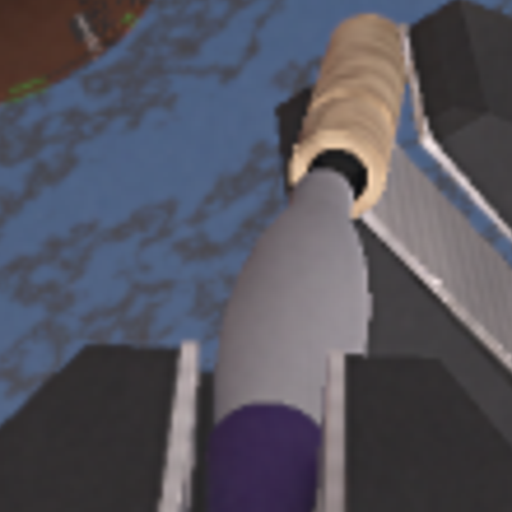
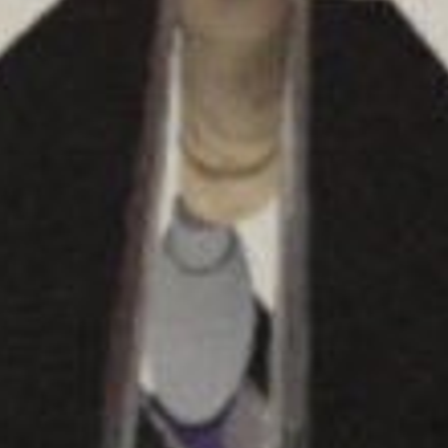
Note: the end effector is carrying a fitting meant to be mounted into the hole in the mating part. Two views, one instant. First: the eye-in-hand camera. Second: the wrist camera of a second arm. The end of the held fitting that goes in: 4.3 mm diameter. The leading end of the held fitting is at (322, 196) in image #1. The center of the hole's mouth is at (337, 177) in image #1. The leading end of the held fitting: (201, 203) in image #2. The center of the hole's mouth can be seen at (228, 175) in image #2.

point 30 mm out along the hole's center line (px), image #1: (275, 412)
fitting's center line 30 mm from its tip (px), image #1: (266, 470)
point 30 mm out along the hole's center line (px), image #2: (222, 367)
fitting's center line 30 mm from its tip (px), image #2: (194, 394)
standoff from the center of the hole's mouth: 9.4 mm
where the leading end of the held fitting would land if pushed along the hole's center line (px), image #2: (203, 136)
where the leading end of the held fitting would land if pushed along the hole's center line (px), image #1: (339, 135)

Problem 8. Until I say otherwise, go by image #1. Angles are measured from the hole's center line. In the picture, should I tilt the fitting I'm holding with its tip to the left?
No

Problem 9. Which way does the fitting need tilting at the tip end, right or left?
Right

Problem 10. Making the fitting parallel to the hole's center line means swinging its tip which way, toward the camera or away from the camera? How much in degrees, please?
away, 1°

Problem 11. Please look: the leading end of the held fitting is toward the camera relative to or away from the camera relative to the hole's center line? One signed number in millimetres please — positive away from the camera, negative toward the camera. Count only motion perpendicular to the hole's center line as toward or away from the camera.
-3.3

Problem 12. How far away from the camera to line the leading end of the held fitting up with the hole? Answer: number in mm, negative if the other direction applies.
3.3
